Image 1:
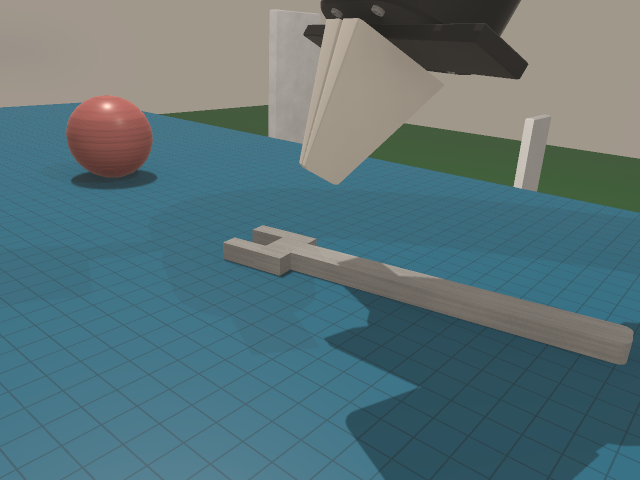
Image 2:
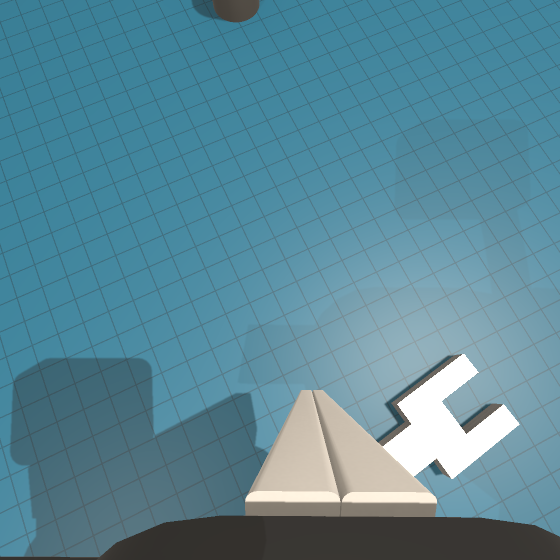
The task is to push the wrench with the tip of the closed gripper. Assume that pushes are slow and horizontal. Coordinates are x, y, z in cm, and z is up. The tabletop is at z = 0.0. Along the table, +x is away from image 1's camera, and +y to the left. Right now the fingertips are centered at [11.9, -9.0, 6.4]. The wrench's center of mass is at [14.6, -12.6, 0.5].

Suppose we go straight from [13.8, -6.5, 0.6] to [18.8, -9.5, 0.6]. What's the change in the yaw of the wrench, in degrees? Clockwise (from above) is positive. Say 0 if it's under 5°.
22
